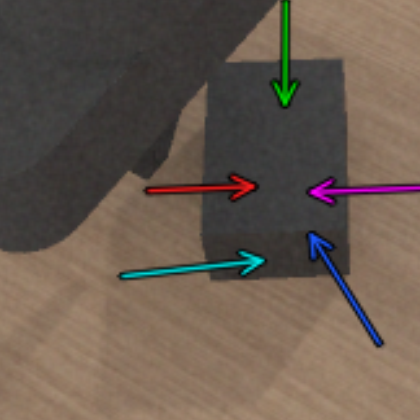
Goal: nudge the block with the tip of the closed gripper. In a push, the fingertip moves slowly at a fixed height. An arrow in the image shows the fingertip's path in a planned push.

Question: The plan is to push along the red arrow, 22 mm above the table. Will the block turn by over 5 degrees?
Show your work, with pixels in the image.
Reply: The push goes from (148, 190) to (253, 186).
In the image, it goes mostly right.
The center of mass is at (278, 167). Projected to the push's height, it's at (275, 152).
The push's line passes below the center of mass.
Pushing right, below the center of mass, turns it counterclockwise.
Answer: Yes
